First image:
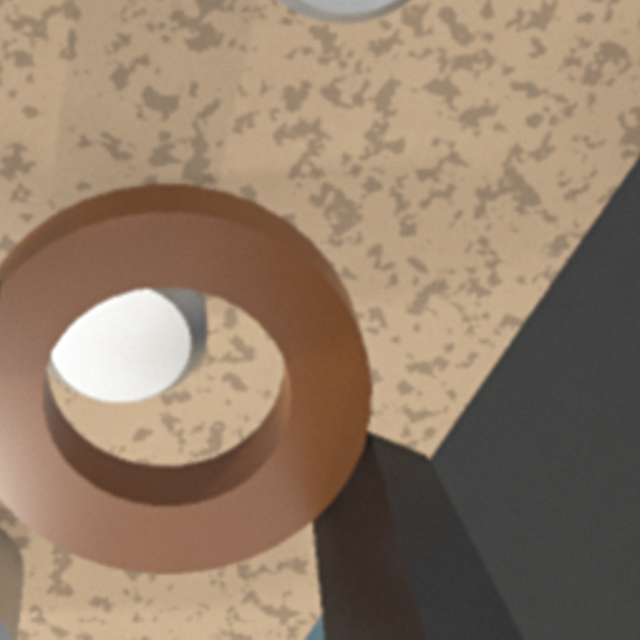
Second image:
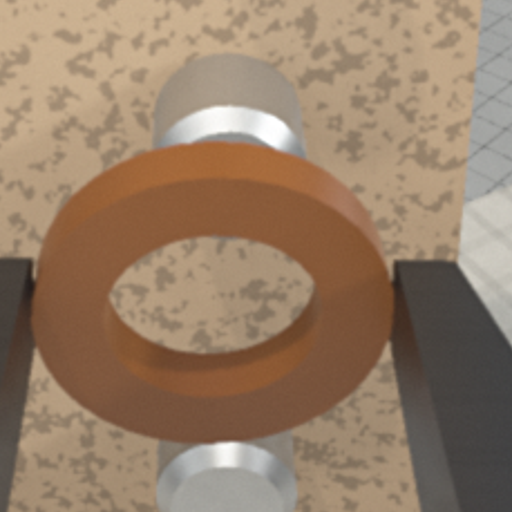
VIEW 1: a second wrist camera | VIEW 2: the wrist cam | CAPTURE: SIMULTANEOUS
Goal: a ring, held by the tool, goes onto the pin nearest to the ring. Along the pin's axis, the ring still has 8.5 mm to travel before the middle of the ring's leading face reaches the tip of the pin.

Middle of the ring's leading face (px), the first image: (165, 362)
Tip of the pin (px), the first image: (120, 344)
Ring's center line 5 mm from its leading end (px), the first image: (166, 393)
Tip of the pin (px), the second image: (229, 185)
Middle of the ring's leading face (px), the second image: (211, 277)
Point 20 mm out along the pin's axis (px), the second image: (233, 307)
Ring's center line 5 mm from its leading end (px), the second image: (213, 312)
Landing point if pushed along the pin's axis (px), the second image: (210, 228)
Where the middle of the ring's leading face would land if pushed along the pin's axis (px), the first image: (164, 308)
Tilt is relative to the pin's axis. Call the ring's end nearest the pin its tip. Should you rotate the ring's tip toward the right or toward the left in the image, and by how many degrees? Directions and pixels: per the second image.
Toward the right, 2°
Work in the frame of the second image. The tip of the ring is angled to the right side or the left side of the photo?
It is angled to the left side.
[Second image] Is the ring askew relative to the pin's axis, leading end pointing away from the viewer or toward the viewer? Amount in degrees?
Toward, 5 degrees
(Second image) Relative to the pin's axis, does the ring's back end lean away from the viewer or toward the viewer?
Away
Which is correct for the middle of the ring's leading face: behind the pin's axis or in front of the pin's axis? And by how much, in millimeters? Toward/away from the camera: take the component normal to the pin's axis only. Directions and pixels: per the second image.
Behind, 6 mm
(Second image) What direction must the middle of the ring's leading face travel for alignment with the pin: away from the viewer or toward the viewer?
Toward
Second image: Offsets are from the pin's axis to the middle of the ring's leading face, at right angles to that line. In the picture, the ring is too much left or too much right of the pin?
Too much left
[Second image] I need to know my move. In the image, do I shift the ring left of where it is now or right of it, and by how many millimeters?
Right of it, 2 mm
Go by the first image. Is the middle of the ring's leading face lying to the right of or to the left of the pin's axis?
Right
